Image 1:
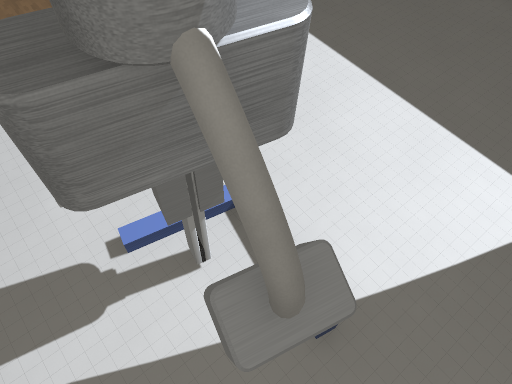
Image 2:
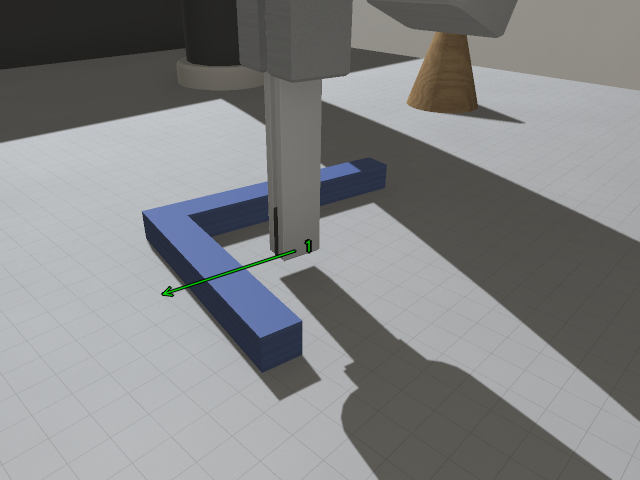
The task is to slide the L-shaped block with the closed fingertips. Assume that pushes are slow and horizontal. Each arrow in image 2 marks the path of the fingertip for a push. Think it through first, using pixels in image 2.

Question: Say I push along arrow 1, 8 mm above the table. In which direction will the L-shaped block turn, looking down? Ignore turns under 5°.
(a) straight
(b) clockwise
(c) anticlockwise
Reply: Center of mass: [257, 226]
Path: [294, 251] to [163, 294]
Looking along the push, its line passes 29 mm left of the center of mass.
Pushing on the left turns it clockwise.
Answer: b
